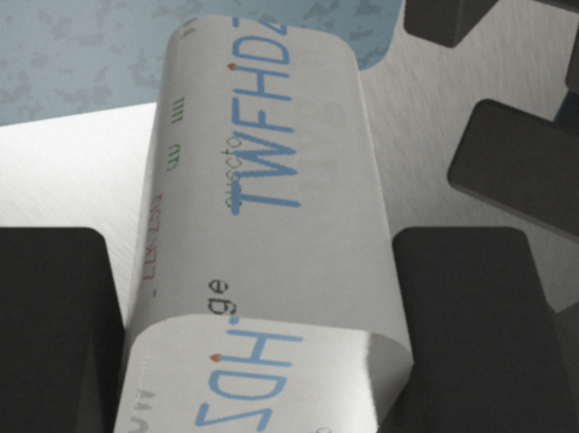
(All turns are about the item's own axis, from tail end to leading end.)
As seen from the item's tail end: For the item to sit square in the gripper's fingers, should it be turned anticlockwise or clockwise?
anticlockwise
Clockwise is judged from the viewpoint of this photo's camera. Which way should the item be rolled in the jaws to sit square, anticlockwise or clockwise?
anticlockwise
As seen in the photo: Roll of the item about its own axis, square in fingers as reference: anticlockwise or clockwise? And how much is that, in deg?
clockwise, 12°
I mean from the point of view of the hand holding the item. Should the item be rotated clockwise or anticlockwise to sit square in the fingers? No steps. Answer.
anticlockwise
